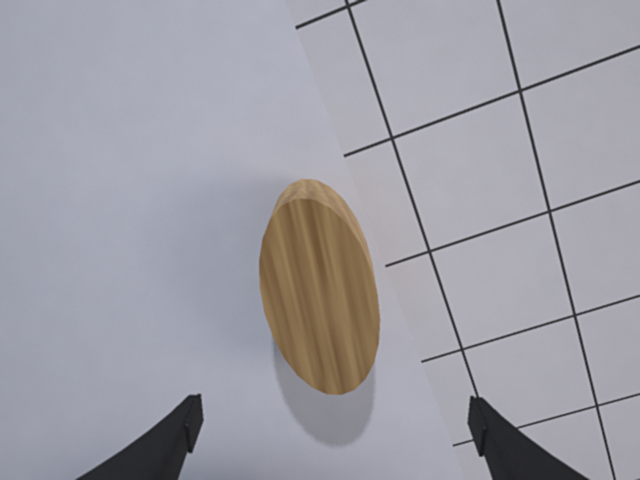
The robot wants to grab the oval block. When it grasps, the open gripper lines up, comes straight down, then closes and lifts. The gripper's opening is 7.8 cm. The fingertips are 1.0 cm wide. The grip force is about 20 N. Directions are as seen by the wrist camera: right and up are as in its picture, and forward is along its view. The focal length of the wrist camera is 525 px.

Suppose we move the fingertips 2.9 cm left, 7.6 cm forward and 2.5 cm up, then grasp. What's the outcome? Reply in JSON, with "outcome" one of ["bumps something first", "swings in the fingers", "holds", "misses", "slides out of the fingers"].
{"outcome": "bumps something first"}

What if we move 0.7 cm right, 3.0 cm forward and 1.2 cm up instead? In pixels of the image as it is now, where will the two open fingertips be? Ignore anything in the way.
(240, 344) and (463, 346)

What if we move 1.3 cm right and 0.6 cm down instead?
(245, 427) and (511, 430)

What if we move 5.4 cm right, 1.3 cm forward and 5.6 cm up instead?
(381, 218) and (628, 217)

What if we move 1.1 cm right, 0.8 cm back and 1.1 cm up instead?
(234, 377) and (514, 379)

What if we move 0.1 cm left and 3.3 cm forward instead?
(219, 377) and (437, 378)

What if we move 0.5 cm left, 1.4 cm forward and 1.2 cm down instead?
(197, 430) and (441, 432)

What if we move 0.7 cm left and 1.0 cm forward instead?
(186, 396) and (435, 399)
